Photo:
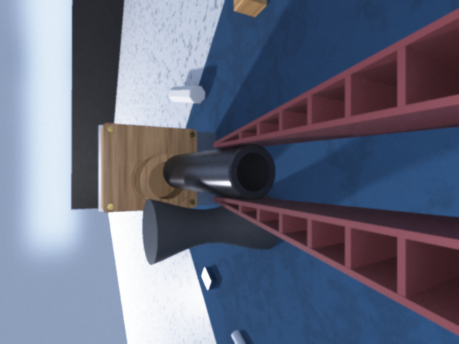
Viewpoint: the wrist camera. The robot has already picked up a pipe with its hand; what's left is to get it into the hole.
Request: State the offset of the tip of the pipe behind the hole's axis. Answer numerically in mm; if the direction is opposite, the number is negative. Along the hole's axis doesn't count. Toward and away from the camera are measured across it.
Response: +6
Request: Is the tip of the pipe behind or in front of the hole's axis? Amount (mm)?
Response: behind, 6 mm
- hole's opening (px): (167, 180)
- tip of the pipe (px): (179, 171)
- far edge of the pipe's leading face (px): (195, 172)
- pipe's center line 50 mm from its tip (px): (204, 171)
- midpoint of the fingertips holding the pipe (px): (226, 172)
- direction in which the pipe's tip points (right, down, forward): [-0.47, 0.00, 0.88]
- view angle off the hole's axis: 16.6°
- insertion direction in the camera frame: [-0.47, 0.00, 0.88]
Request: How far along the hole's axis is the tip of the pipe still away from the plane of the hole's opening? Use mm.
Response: Hard to tell at this size: probably 0 to 24 mm. A closer look would settle it.
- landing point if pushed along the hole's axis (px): (174, 171)
